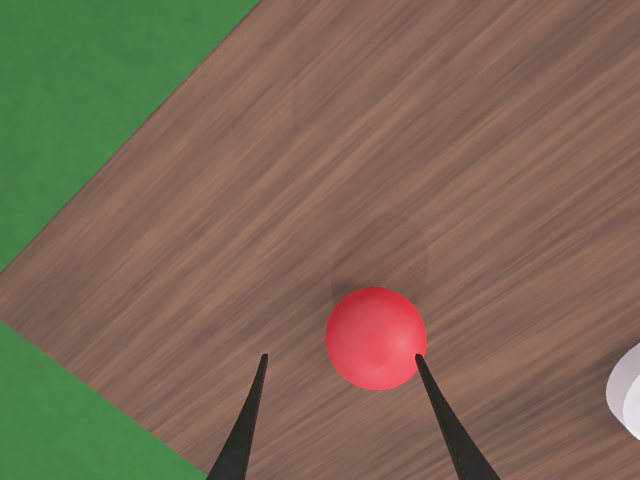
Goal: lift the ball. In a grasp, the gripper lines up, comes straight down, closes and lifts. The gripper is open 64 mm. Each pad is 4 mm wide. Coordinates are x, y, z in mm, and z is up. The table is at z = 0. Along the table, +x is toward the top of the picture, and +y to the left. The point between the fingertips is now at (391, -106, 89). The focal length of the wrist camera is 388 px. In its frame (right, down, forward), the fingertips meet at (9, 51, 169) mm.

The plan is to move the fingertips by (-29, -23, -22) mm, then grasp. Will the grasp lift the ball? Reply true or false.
false

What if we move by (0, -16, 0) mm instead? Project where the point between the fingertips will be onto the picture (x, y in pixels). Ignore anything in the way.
(379, 356)

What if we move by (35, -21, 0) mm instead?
(394, 284)
